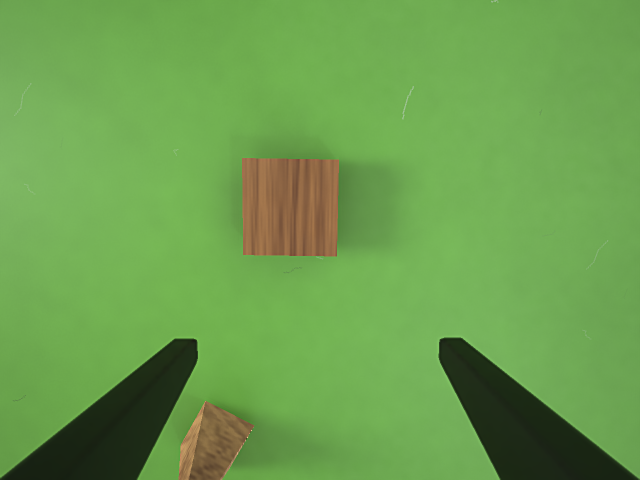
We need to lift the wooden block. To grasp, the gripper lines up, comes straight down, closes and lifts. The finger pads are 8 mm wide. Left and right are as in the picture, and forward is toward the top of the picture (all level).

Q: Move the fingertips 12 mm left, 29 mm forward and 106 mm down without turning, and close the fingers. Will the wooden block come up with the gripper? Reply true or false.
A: true

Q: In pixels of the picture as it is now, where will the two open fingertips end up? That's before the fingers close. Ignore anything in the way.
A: (226, 212) and (362, 212)

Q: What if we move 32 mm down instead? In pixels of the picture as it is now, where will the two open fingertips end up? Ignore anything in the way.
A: (221, 314) and (415, 313)

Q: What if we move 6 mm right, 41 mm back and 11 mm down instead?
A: (230, 454) and (442, 453)

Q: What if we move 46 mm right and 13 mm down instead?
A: (352, 332) and (571, 332)

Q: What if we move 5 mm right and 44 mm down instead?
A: (239, 304) and (420, 303)

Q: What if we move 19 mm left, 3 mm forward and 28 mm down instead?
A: (163, 309) and (363, 308)
